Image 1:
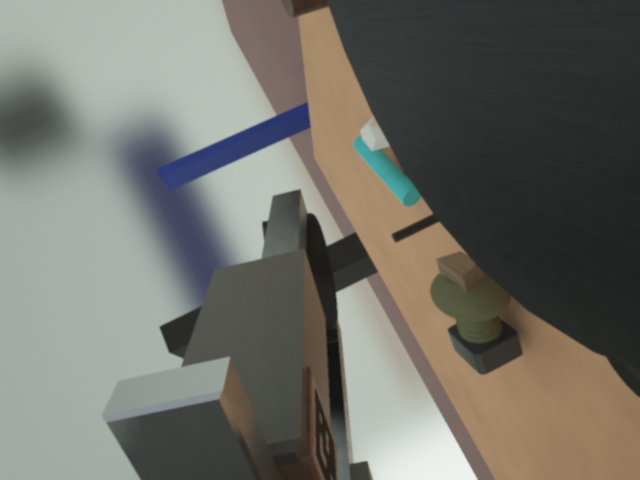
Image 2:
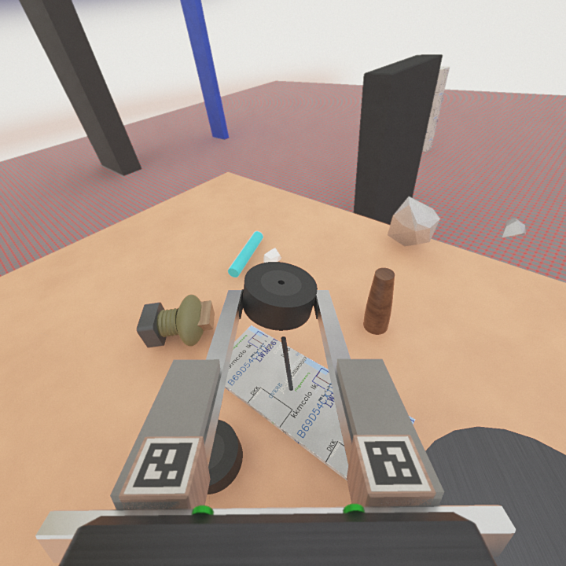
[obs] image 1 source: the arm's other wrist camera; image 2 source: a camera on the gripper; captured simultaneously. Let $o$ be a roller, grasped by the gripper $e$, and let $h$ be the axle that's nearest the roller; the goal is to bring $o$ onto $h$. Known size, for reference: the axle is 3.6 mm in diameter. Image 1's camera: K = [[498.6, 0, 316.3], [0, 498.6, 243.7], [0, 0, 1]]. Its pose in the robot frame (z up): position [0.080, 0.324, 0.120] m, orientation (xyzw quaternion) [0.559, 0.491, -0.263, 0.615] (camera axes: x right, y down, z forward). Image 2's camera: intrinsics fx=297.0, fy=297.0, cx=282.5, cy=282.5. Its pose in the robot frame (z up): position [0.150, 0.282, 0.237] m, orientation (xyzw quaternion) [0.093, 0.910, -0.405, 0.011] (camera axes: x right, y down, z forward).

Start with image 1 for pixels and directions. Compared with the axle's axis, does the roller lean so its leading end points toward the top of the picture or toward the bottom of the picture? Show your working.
Leading end at (323, 270)
10 mm back along its center line: (296, 275)
If it were straight, that would be at (298, 282)
The difference has a component of 6.9 px toward the top of the picture
At about 2.75 px/mm, that's 6.9 / 2.75 = 2.5 mm
Its back end leans asin(2.5 / 10) = 14° that way, so its leading end points toward the bottom of the picture
So: Down

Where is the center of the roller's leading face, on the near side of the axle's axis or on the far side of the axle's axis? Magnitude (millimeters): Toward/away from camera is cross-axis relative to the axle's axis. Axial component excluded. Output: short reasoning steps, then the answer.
Image 1: leading end at (323, 270), axle at (394, 238)
Image 2: leading end at (276, 306), axle at (283, 338)
Let g be the gap along the axis, d the offset away from image 1's camera, and s the offset downward in image 1
s ≈ -0.8 mm
In image 1 it looks 28.0 mm out along the axis: 0.97 g + 0.25 d = 28.0
In image 2 it looks 20.2 mm out along the axis: 0.61 g + 0.73 d - 0.32 s = 20.2
Solving: g = 27.8 mm, d = 4.1 mm
So: Far side, 4.1 mm

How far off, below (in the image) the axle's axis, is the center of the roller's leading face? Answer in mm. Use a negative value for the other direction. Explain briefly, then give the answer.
Leading end at (323, 270), axle at (394, 238)
Gap along the axis ≈ 27.8 mm
Pushed straight on, it lands at (390, 237)
Its miss has a component of 2.2 px toward the top of the picture
Scale that way ≈ 2.72 px/mm
Offset = 2.2 / 2.72 = 0.8 mm
So: -0.8

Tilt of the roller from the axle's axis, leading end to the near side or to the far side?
Far side
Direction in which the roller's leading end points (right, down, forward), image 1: [0.97, -0.19, 0.13]
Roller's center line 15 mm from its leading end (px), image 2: (280, 287)
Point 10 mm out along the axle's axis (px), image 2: (282, 329)
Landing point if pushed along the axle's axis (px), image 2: (281, 333)
